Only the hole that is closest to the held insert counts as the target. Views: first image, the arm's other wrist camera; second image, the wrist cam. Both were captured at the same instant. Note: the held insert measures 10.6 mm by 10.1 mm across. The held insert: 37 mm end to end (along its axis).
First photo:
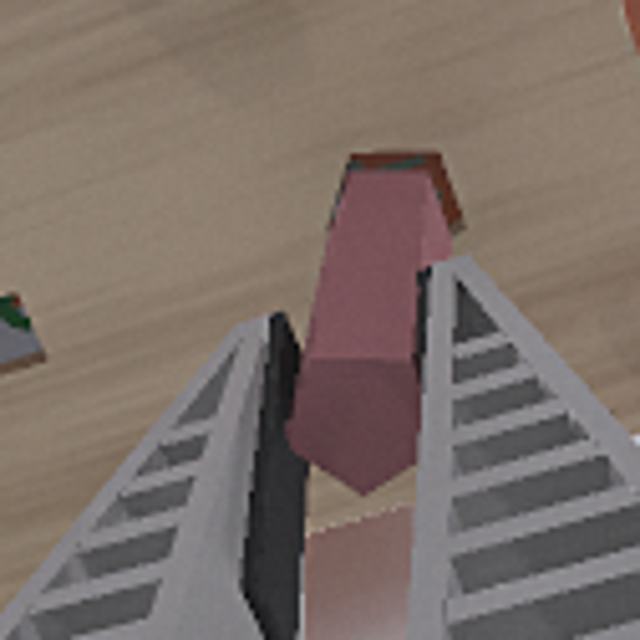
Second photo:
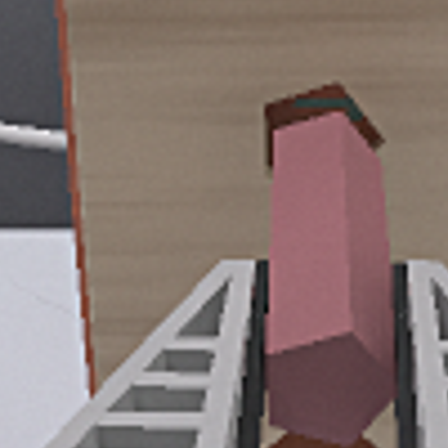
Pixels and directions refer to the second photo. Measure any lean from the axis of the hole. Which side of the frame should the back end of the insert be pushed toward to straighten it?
Left
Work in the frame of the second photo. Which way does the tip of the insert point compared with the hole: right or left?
Left
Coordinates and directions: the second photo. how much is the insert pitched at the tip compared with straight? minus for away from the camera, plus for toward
+4.4°
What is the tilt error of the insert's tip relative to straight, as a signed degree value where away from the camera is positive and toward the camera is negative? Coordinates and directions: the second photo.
-4.4°
